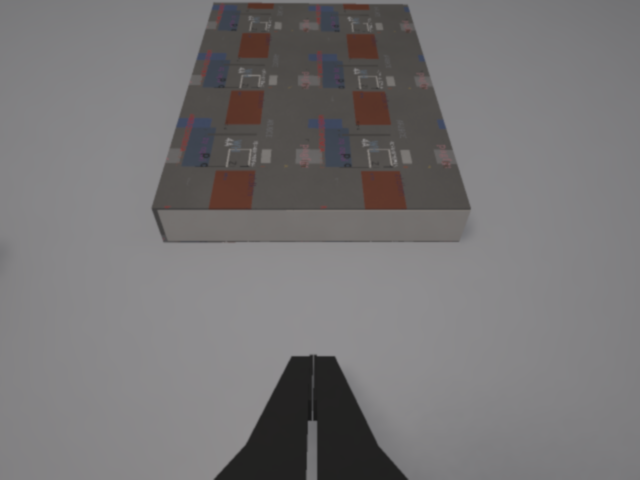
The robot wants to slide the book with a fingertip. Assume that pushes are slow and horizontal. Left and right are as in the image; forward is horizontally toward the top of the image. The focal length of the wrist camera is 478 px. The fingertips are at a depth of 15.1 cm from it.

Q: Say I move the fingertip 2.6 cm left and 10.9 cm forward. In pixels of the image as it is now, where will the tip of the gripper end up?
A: (259, 145)

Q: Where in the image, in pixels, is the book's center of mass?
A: (311, 97)

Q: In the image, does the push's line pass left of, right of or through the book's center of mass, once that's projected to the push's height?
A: Left of it

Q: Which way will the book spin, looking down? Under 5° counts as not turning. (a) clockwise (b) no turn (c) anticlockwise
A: a

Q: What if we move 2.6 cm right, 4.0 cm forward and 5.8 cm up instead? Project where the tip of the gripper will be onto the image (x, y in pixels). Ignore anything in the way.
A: (409, 136)
